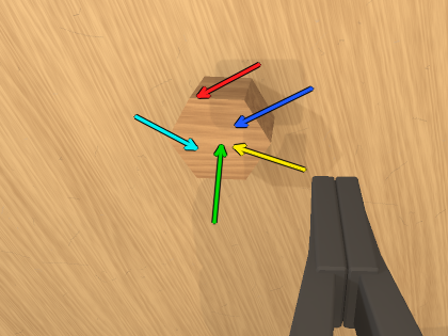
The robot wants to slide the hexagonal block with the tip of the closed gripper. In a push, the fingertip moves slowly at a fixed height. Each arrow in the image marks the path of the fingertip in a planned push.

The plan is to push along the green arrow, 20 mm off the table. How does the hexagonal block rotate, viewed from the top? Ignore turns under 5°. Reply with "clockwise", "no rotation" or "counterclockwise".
no rotation
